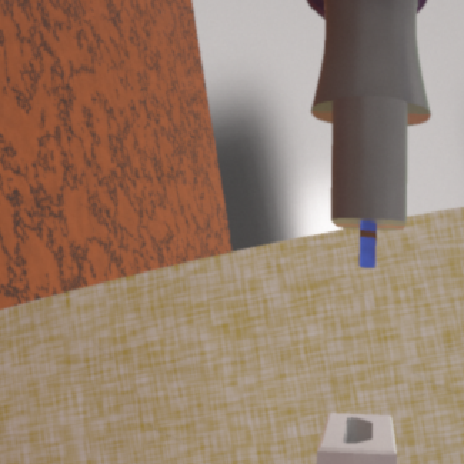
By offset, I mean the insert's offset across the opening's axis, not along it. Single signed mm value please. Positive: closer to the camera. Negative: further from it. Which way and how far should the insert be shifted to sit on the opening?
5.0
